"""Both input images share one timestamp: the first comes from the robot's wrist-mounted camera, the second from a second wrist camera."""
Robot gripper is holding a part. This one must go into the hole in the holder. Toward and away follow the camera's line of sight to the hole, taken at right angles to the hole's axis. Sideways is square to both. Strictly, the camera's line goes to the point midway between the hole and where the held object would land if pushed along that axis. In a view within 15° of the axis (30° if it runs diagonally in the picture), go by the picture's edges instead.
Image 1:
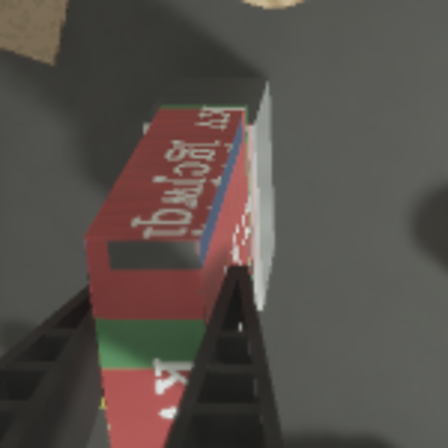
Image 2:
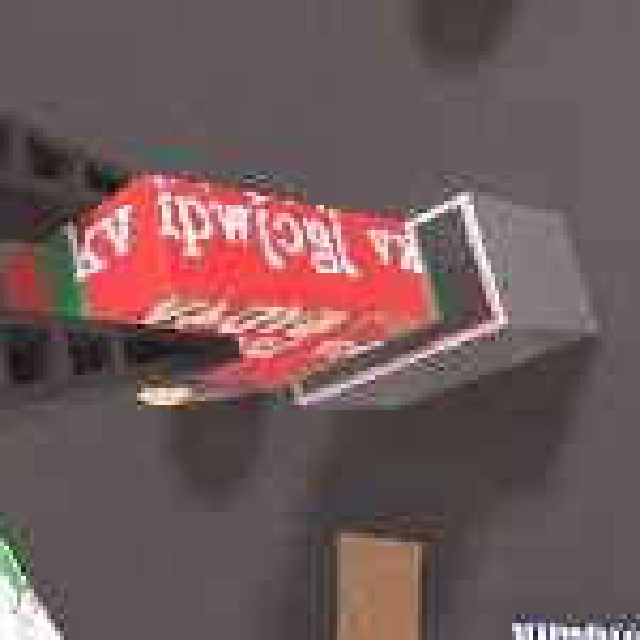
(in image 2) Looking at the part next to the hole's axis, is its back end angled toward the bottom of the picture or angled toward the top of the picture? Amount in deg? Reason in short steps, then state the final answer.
Leading end at [341, 312]
50 mm back along its center line: [98, 289]
If it were straight, that would be at [99, 291]
The difference has a component of 1.7 px toward the top of the picture
At about 7.98 px/mm, that's 1.7 / 7.98 = 0.2 mm
Its back end leans asin(0.2 / 50) = 0° that way
Answer: 0°
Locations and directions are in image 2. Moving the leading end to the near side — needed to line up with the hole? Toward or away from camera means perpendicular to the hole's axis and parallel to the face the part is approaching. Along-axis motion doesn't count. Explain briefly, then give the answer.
Image 2: leading end at [341, 312], hole at [376, 305]
Image 1: leading end at [209, 191], hole at [205, 221]
Let g be the gap along the axis, d the offset away from image 2's camera, and s the offset downward in image 2
s ≈ 1.5 mm
In image 2 it looks 5.2 mm out along the axis: 0.58 g + 0.82 d - 0.01 s = 5.2
In image 1 it looks -5.5 mm out along the axis: 0.44 g - 0.89 d - 0.06 s = -5.5
Solving: g = 0.2 mm, d = 6.2 mm
Answer: yes
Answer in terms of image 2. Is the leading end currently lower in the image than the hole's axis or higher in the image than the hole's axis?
lower
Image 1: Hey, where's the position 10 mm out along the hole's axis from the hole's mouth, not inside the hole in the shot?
[196, 244]
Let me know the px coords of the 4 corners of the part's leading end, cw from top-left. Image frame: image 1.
[162, 104], [245, 104], [253, 271], [176, 270]
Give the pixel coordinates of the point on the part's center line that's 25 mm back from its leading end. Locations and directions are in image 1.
[188, 251]
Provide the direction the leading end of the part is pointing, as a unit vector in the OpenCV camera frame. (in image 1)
[0.01, -0.44, 0.90]
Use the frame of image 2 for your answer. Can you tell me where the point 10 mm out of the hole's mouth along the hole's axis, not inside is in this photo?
[335, 301]
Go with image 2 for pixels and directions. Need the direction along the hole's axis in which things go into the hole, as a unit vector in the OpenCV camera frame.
[0.71, 0.03, 0.70]
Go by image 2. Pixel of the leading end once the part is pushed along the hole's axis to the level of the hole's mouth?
[342, 312]
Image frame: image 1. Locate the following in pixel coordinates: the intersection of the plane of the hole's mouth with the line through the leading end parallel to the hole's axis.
[209, 190]
